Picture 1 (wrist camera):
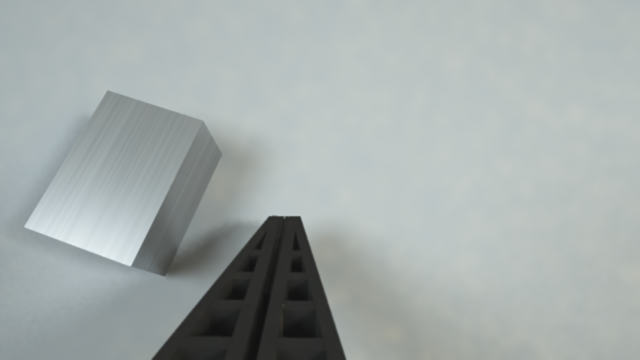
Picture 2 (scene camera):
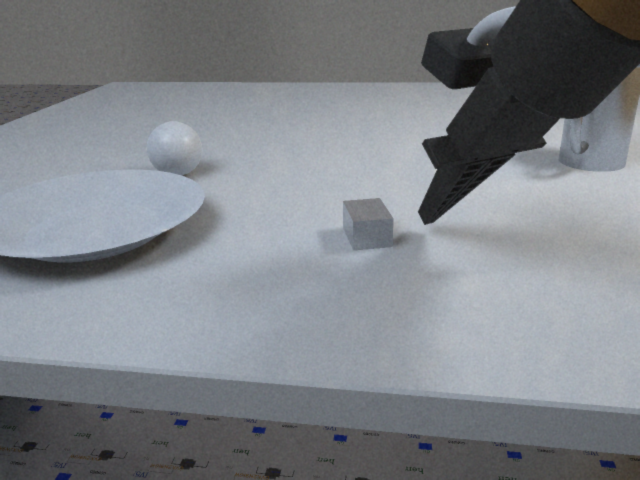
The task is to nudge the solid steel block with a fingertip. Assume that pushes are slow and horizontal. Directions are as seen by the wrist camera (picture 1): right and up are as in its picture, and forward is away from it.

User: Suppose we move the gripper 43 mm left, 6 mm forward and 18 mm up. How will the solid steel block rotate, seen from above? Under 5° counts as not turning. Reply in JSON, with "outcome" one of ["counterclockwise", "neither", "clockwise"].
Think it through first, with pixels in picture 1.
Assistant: The push goes from (285, 236) to (146, 173).
In picture 1, it goes mostly left.
The center of mass is at (137, 185).
The push's line passes above the center of mass.
Pushing left, above the center of mass, turns it counterclockwise.
Answer: {"outcome": "counterclockwise"}

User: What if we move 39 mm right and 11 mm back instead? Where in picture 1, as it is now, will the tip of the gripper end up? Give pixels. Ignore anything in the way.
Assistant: (433, 242)
